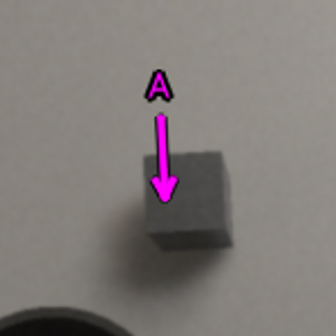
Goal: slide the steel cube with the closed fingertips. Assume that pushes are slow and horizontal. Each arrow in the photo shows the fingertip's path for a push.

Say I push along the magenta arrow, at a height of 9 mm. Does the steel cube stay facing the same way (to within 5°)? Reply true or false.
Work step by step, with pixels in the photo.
The push goes from (161, 117) to (165, 197).
In the photo, it goes mostly down.
The center of mass is at (190, 203). Projected to the push's height, it's at (193, 209).
The push's line passes left of the center of mass.
Pushing down, left of the center of mass, turns it counterclockwise.
Answer: false
